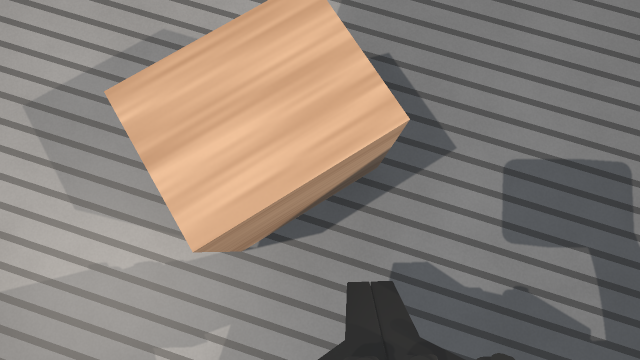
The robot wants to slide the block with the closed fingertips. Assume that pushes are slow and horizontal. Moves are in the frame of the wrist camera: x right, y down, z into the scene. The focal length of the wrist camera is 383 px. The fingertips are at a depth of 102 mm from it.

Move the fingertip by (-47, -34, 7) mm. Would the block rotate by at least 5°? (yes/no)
yes

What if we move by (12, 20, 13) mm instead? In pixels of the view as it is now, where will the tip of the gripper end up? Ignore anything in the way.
(404, 353)
